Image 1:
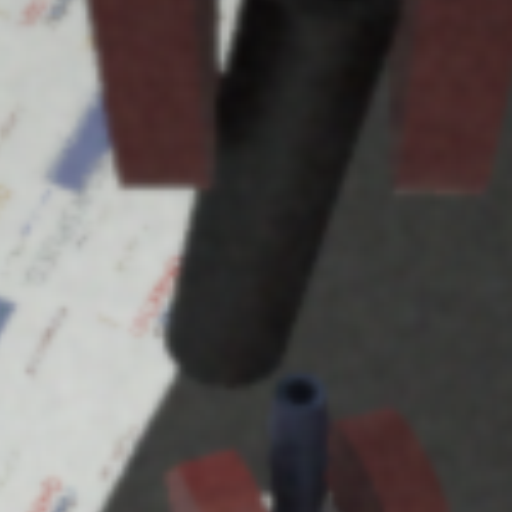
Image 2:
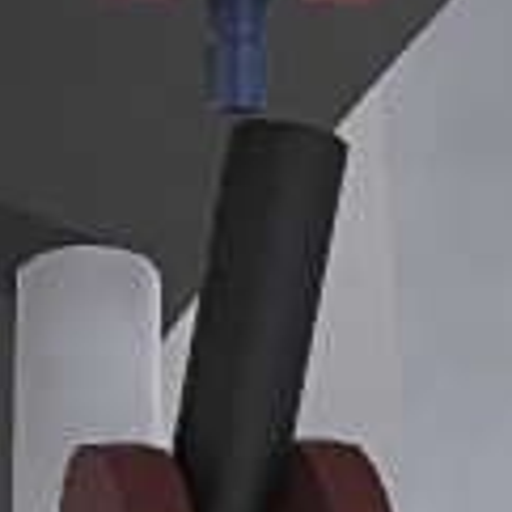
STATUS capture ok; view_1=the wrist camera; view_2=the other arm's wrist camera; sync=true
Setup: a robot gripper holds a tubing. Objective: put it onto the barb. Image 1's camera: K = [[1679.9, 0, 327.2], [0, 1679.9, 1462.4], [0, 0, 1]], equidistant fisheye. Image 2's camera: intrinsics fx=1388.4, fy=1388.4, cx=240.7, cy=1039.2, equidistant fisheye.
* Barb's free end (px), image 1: (300, 392)
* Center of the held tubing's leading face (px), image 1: (224, 343)
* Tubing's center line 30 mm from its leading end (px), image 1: (310, 39)
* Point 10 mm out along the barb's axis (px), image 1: (302, 306)
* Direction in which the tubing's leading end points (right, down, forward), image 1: [-0.20, -0.03, 0.98]
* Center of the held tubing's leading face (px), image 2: (291, 132)
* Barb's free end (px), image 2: (238, 110)
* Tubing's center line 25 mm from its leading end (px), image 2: (227, 474)
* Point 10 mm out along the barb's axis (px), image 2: (237, 255)
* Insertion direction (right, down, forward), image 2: [0.01, -0.87, -0.49]
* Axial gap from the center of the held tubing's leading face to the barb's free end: 1 mm
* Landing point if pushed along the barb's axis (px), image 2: (291, 121)
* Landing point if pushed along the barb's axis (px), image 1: (224, 349)
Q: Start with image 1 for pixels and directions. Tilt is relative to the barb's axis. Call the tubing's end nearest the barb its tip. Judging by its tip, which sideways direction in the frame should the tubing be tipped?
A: Right
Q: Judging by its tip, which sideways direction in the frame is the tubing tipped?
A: Left
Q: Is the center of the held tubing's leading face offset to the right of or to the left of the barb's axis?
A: Left
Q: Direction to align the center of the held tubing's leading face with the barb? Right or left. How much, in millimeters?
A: Right, 5 mm
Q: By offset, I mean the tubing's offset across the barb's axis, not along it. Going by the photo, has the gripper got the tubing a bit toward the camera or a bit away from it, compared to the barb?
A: A bit away from the camera, 4 mm.
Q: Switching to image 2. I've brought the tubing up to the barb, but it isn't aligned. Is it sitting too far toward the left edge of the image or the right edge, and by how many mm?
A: The right edge, 3 mm
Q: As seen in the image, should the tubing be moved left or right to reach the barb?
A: Left
